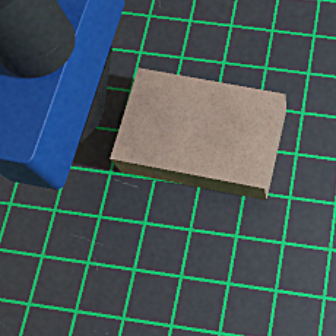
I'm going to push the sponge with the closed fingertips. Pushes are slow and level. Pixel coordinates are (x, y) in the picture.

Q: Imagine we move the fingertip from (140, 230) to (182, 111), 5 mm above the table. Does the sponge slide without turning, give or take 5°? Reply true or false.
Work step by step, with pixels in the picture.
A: In the picture, it goes mostly up.
The center of mass is at (202, 133). Projected to the push's height, it's at (203, 138).
The push's line passes left of the center of mass.
Pushing up, left of the center of mass, turns it clockwise.
Answer: false
